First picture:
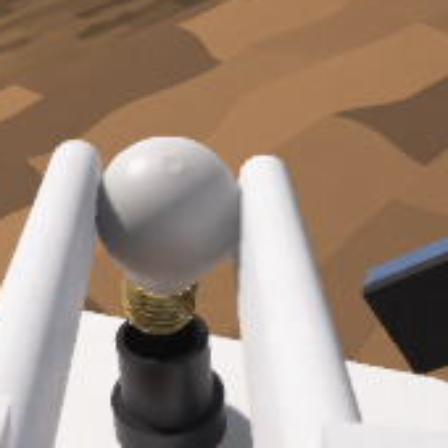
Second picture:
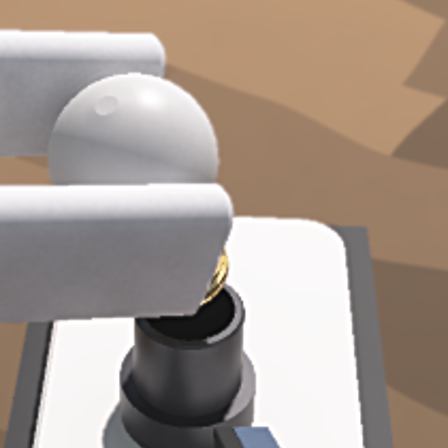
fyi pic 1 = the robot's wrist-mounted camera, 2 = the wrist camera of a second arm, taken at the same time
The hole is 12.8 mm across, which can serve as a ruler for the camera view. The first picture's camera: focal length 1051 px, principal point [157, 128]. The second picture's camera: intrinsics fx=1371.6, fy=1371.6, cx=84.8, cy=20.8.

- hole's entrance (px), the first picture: [161, 334]
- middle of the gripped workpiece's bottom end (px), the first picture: [158, 304]
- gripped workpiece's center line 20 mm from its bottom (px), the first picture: [165, 231]
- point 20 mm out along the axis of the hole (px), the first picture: [151, 232]
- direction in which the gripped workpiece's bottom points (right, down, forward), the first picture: [-0.05, 0.66, 0.75]
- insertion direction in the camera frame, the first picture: [0.08, 0.88, 0.48]
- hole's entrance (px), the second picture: [188, 307]
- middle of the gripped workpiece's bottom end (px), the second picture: [188, 272]
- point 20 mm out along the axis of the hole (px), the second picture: [191, 192]
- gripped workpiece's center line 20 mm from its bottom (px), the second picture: [145, 184]
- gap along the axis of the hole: 6.3 mm
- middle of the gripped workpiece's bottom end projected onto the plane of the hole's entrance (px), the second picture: [187, 307]
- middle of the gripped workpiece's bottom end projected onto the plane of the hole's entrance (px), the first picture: [161, 334]
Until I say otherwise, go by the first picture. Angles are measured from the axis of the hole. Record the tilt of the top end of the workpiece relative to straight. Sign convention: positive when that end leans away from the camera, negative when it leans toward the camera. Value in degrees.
-21°
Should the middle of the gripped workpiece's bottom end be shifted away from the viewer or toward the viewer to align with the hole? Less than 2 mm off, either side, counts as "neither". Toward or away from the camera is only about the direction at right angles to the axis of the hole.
neither
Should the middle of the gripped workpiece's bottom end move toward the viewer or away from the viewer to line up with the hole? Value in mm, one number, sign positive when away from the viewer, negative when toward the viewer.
0.1
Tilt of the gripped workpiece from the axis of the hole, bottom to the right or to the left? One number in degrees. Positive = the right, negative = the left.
-6
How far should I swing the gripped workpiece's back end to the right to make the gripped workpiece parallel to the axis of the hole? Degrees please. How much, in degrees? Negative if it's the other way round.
-6
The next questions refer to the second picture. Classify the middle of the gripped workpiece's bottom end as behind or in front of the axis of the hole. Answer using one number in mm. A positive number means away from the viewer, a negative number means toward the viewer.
0.0
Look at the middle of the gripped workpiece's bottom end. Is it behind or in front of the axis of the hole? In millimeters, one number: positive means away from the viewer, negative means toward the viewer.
0.0
